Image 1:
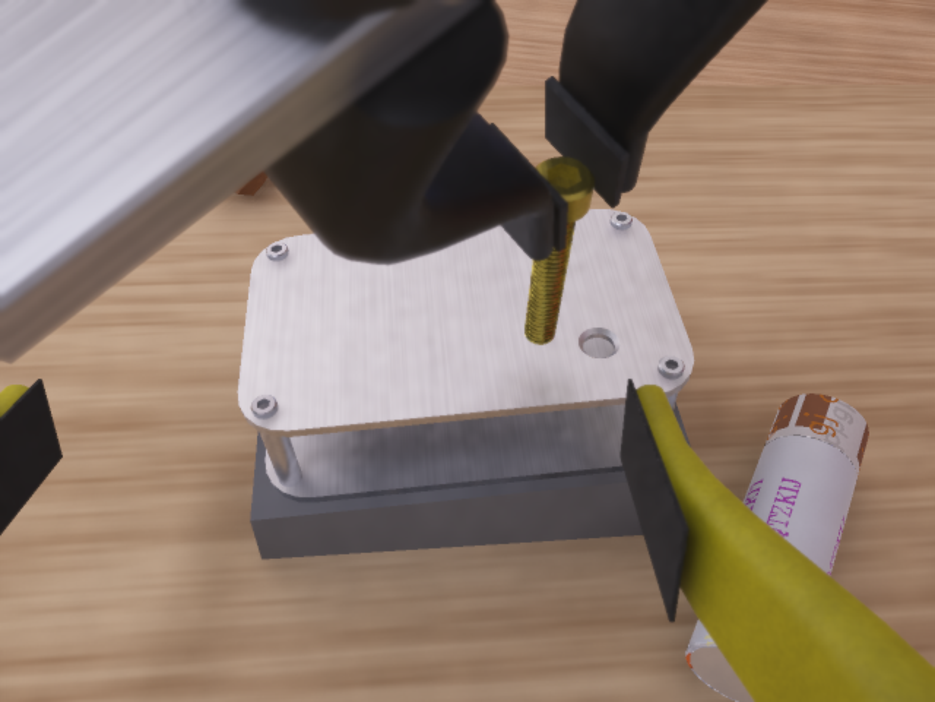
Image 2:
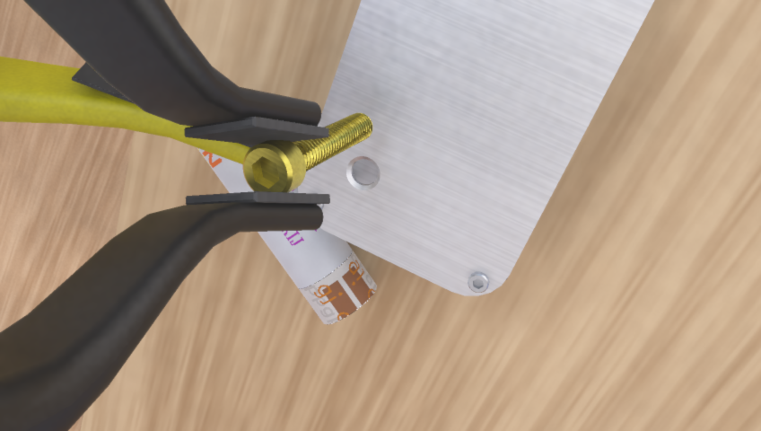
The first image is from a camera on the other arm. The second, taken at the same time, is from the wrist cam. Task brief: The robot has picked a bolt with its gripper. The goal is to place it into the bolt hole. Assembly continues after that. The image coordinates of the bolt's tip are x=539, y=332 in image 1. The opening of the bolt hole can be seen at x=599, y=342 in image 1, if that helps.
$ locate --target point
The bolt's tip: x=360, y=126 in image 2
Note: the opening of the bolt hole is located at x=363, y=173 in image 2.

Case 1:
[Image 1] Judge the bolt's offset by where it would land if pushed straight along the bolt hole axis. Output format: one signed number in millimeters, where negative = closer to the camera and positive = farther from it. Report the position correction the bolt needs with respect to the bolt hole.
5.9
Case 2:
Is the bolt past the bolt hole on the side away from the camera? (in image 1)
No
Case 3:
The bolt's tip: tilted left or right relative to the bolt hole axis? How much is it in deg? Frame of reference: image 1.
4 deg left
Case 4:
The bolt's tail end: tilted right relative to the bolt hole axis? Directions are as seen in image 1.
Yes
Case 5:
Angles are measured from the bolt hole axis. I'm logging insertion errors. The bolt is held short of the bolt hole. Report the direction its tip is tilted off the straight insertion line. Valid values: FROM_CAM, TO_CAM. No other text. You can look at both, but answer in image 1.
FROM_CAM
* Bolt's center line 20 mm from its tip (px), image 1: x=550, y=261
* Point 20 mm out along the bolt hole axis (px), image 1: x=609, y=268
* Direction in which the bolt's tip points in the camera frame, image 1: [-0.02, 0.57, 0.82]
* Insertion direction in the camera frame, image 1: [0.03, 0.65, 0.76]
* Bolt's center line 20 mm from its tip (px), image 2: x=318, y=146
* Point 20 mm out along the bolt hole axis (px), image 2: x=334, y=199
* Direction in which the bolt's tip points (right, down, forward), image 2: [0.37, -0.32, 0.88]
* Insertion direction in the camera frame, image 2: [0.26, -0.33, 0.91]
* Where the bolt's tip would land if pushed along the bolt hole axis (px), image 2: x=370, y=119
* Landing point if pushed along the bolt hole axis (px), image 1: x=538, y=359
